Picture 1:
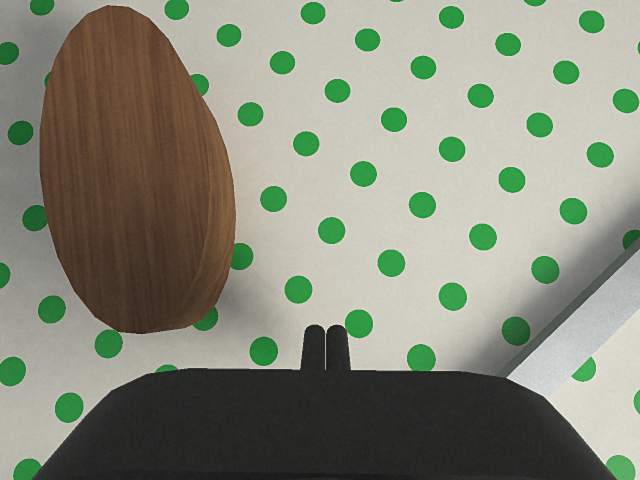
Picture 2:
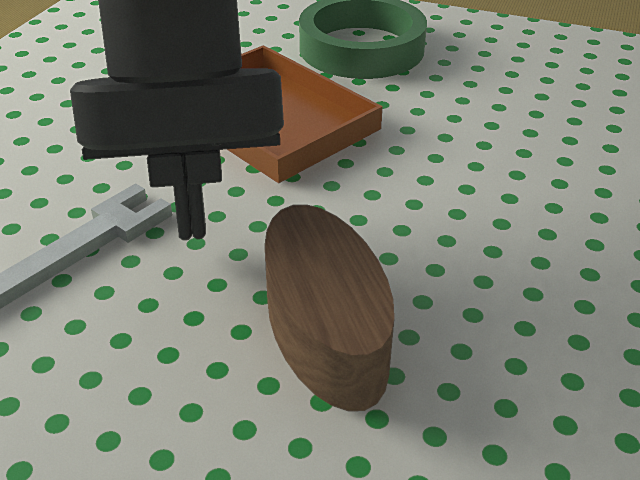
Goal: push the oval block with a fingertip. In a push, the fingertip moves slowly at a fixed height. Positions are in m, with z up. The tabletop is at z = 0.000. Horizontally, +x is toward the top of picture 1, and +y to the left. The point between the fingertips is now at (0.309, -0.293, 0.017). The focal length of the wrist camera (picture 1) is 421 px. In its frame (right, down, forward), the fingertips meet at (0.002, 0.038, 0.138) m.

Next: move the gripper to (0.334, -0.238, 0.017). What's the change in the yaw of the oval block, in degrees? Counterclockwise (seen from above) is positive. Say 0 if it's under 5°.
-15

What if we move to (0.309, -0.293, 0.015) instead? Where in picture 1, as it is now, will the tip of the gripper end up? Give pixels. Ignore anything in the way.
(325, 355)

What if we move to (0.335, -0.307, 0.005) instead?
(363, 276)
